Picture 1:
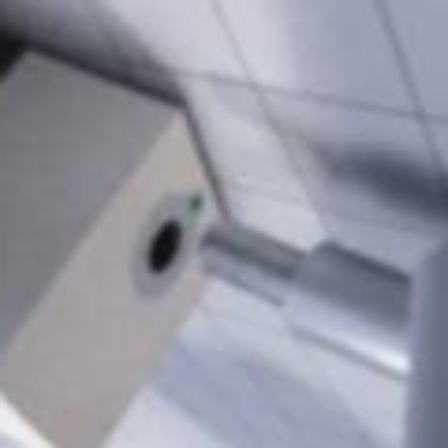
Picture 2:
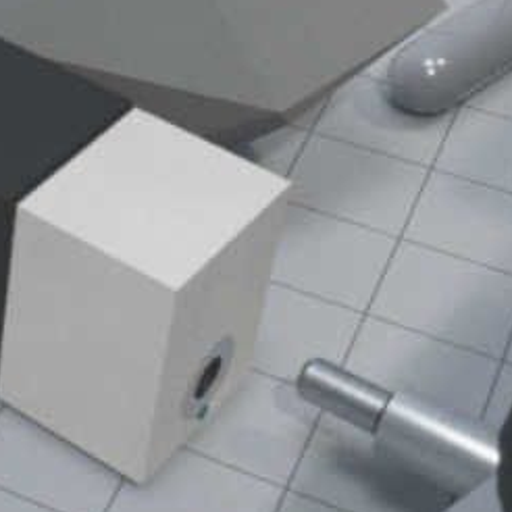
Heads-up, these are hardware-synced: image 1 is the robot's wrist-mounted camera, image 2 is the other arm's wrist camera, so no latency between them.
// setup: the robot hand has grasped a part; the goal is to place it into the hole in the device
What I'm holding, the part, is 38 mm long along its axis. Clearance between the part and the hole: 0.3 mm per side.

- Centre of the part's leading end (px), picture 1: [210, 241]
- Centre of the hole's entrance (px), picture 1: [164, 246]
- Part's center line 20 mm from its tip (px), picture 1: [401, 326]
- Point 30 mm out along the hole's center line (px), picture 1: [431, 360]
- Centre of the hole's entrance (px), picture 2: [208, 377]
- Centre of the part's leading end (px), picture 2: [303, 374]
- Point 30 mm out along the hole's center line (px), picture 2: [446, 511]
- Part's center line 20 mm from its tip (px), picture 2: [466, 455]
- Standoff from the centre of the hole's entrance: 8.3 mm
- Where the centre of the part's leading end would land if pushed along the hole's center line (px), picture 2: [241, 340]
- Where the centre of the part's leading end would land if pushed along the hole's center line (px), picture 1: [140, 210]
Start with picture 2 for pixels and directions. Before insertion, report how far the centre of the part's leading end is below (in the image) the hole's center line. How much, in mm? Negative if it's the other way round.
-5.9
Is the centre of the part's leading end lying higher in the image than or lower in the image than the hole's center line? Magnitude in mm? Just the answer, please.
Higher, 5.9 mm
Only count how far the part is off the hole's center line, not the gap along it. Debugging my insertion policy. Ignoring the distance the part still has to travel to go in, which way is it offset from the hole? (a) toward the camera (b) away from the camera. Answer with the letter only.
b
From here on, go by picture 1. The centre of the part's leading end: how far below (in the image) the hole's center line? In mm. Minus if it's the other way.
-2.2
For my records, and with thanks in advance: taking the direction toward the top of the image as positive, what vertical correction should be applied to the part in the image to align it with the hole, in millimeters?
-2.2 mm
